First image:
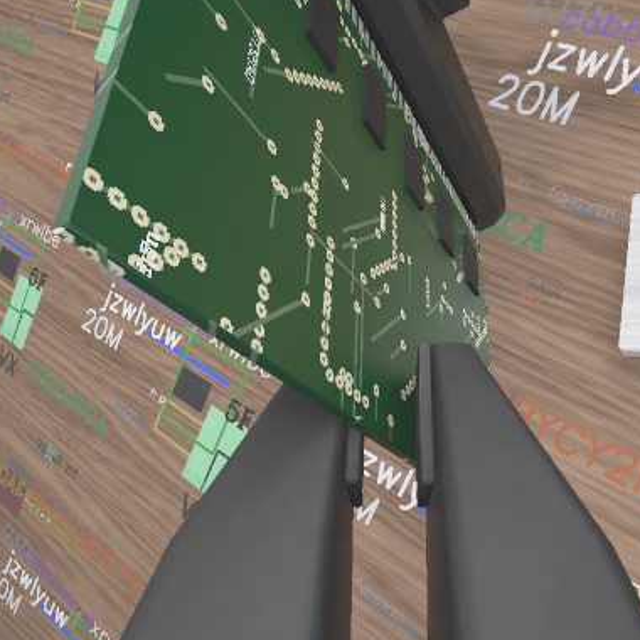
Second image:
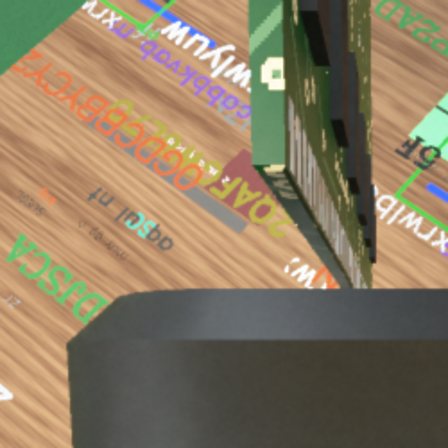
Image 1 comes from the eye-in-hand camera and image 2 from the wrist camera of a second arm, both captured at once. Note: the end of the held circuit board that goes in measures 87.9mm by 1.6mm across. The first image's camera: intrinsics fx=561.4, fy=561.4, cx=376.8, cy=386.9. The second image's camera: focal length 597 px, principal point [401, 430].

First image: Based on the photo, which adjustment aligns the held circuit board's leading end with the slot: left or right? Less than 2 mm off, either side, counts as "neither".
neither
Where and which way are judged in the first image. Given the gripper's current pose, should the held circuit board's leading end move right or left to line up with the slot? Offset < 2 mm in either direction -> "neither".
neither
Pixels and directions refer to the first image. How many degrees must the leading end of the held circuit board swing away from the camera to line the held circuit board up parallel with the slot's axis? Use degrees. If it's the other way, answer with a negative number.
0
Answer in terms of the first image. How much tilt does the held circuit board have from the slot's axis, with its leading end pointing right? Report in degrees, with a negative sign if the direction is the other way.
0
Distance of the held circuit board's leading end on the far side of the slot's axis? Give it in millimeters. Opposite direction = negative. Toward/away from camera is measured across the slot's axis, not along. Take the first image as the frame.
-2.4
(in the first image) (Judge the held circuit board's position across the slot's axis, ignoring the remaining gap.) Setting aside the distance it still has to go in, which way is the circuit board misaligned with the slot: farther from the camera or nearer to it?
Nearer
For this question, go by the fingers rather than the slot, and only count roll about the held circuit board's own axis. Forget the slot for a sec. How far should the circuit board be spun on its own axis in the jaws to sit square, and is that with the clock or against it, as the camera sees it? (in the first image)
27 degrees with the clock
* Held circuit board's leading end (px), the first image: [391, 83]
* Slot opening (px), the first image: [390, 72]
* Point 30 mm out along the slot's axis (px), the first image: [389, 195]
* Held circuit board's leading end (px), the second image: [348, 292]
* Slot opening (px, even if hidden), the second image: [360, 346]
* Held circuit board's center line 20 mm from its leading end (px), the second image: [347, 119]
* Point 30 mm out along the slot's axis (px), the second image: [358, 95]
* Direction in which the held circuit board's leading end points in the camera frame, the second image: [0.00, 1.00, 0.10]
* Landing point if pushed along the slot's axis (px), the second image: [349, 345]
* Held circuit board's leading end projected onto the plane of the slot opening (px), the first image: [391, 59]
